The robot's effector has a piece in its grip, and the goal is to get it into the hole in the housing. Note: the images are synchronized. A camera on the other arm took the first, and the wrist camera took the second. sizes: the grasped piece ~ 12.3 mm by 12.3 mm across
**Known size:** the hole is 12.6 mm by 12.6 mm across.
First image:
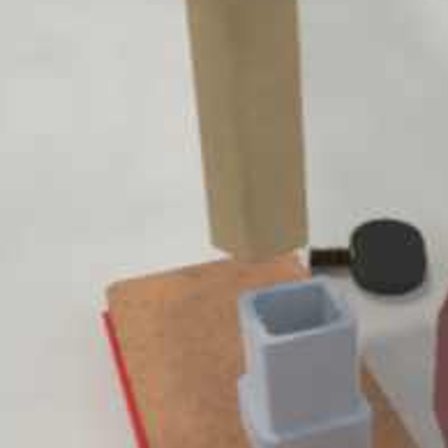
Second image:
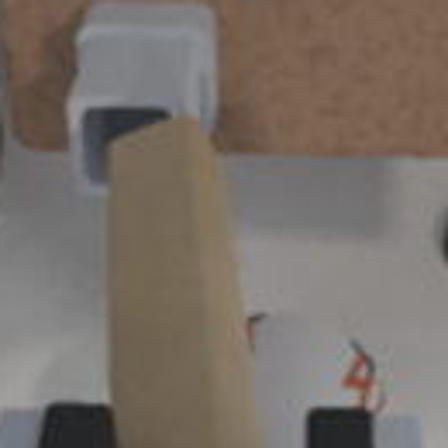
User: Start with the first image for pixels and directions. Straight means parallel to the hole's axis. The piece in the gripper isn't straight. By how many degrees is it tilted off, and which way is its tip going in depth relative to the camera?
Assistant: 9°, tip toward the camera
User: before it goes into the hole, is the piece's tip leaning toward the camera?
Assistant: yes
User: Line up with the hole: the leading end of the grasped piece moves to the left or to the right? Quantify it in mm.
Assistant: 5.1 mm right
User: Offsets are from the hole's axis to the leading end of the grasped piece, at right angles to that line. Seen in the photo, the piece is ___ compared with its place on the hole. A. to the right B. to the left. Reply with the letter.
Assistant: B
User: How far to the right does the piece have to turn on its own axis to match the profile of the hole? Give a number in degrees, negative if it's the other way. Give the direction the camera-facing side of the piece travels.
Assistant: -21
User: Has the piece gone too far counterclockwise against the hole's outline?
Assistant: Yes
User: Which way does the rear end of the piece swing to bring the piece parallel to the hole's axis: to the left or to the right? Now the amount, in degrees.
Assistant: 1 degree left
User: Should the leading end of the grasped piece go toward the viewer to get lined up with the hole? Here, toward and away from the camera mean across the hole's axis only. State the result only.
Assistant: yes
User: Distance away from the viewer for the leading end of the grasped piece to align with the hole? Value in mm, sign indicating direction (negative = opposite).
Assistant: -5.3
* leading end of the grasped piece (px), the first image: x=259, y=246
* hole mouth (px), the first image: x=296, y=308
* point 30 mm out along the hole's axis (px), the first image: x=283, y=126
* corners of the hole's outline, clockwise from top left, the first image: x=249, y=296, x=321, y=281, x=346, y=319, x=270, y=337
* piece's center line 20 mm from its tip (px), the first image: x=249, y=115
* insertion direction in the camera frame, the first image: [0.06, 0.75, 0.66]
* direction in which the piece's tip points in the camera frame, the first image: [0.05, 0.84, 0.53]
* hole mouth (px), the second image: x=129, y=147
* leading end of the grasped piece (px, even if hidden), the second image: x=166, y=160
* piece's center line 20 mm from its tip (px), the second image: x=174, y=260
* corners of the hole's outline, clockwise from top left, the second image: x=80, y=107, x=172, y=108, x=176, y=186, x=86, y=185
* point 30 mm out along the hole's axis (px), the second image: x=92, y=284
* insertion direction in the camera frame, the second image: [0.00, -0.47, 0.88]
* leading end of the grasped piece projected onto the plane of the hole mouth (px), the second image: x=174, y=125
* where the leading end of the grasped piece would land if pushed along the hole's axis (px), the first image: x=264, y=293
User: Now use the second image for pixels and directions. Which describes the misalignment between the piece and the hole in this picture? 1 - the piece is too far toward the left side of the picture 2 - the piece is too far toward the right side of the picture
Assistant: 2
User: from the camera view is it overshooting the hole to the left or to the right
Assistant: to the right
